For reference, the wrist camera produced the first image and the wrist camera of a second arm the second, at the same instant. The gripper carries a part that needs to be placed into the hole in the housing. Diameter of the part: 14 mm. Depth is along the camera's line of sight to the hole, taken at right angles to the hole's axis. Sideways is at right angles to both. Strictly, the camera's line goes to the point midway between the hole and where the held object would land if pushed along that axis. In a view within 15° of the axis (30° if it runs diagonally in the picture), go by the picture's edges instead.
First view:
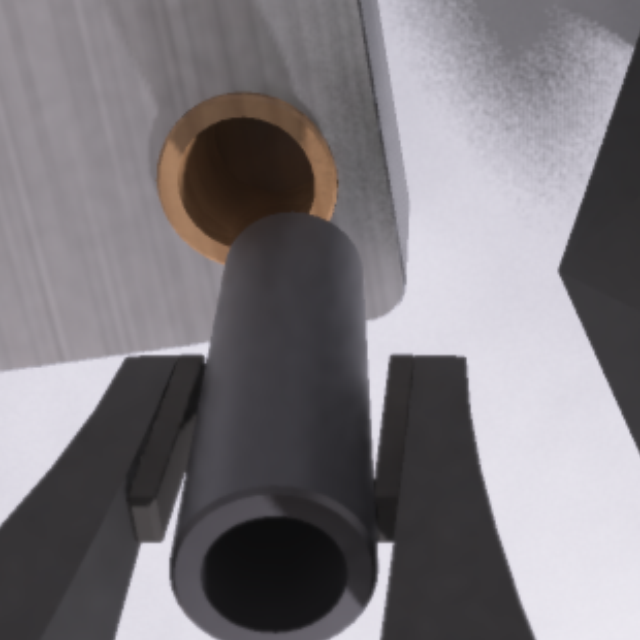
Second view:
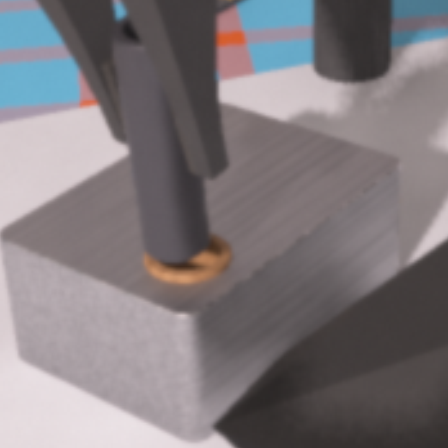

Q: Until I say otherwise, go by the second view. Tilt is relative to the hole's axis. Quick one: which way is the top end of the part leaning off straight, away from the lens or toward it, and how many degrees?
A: Toward the lens, 7°
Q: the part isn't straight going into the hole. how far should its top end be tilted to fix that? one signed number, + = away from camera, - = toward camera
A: +7°
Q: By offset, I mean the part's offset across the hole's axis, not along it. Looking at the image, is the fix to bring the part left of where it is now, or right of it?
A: The fix is to bring it right.
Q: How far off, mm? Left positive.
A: 2.2 mm
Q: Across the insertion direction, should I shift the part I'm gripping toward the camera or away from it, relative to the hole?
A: I should shift it away from the camera.
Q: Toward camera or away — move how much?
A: 8.9 mm away from the camera.
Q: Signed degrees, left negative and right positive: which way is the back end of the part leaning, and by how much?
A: -2°
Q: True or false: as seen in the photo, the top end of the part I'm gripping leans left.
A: True
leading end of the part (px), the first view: (294, 276)
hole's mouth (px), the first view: (246, 184)
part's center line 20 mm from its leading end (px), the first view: (288, 370)
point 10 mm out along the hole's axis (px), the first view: (233, 209)
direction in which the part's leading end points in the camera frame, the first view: [-0.11, -0.45, 0.89]
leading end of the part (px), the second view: (176, 240)
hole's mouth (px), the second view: (187, 252)
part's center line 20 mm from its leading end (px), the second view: (166, 160)
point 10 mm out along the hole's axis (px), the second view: (185, 211)
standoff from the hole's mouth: 8.5 mm
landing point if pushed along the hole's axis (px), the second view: (179, 275)
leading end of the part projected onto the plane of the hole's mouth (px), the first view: (301, 251)
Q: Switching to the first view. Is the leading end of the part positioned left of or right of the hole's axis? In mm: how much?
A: 8.0 mm right
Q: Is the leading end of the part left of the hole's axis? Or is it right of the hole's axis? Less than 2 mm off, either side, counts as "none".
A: right
